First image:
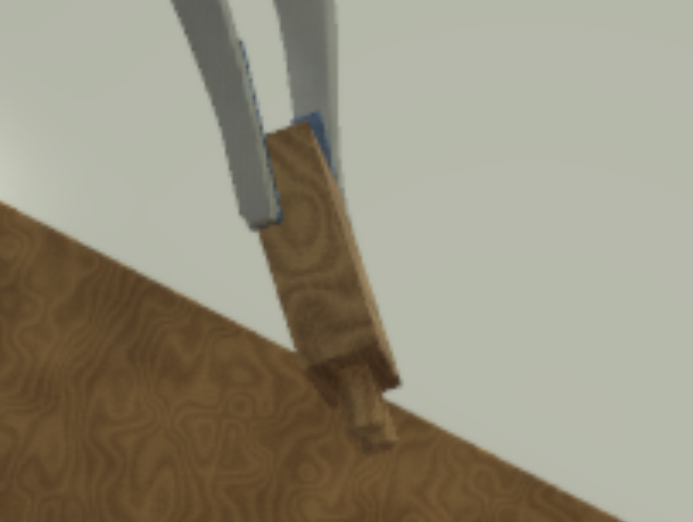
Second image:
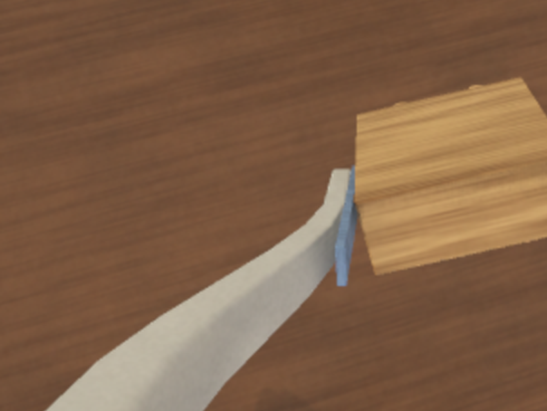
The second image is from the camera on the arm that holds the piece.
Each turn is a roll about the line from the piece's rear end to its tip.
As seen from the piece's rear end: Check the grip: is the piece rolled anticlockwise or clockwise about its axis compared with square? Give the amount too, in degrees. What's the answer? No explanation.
11.5 degrees anticlockwise

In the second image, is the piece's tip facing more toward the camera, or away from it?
Away
